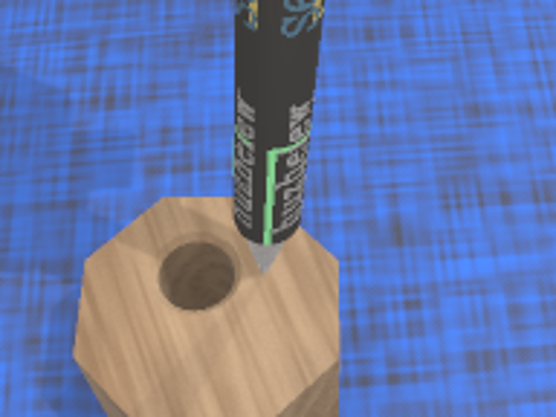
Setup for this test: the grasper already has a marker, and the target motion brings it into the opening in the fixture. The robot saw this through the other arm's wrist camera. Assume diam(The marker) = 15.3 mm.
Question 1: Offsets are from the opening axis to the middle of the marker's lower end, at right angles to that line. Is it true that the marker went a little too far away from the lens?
No

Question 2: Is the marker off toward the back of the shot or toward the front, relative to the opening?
Toward the front

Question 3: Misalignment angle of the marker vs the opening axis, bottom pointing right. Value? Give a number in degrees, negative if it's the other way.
-5

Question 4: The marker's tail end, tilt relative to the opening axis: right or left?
Right

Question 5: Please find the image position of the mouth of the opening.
[195, 272]

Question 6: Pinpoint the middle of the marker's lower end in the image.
[264, 271]

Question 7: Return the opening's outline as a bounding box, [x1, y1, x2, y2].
[157, 238, 234, 307]

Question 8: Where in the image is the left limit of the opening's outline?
[157, 280]

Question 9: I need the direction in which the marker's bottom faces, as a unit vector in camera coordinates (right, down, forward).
[-0.09, 0.48, 0.87]

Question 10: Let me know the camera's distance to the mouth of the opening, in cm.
27.2 cm

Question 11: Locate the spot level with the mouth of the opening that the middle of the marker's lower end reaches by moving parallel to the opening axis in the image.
[264, 274]
